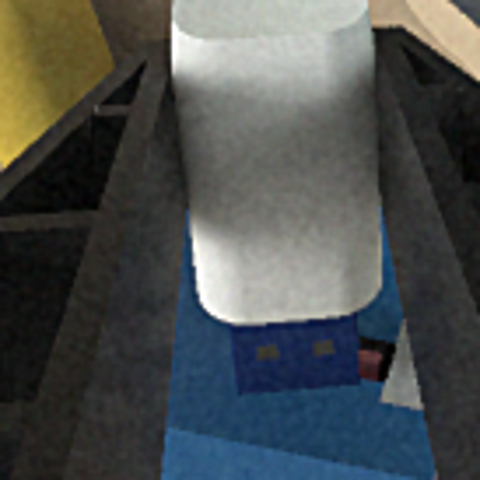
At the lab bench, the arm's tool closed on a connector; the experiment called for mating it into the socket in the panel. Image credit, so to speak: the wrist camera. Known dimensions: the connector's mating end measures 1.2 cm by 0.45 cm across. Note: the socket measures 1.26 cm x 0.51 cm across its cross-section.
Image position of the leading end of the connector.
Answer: (297, 373)

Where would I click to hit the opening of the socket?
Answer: (330, 351)

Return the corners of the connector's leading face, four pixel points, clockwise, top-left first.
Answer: (236, 360), (356, 349), (360, 386), (236, 397)

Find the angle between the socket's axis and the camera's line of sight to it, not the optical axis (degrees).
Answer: 41 degrees

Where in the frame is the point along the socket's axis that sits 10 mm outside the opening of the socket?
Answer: (326, 278)

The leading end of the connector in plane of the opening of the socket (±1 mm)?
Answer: Yes

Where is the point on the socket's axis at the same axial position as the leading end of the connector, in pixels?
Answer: (330, 350)

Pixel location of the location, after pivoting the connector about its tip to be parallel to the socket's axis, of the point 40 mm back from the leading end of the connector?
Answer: (270, 38)

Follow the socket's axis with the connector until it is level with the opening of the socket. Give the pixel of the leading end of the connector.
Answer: (297, 374)

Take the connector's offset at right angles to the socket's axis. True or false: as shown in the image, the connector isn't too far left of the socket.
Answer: False

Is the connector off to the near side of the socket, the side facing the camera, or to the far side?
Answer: near

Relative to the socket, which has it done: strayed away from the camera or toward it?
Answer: toward

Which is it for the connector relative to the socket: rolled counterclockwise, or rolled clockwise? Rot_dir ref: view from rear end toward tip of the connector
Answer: Counterclockwise

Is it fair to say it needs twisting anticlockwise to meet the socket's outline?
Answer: No

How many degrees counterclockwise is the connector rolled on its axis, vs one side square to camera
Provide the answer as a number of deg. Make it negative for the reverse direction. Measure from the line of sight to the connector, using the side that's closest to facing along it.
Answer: -1

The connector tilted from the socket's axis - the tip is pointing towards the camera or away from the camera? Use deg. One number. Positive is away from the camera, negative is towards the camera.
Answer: 0
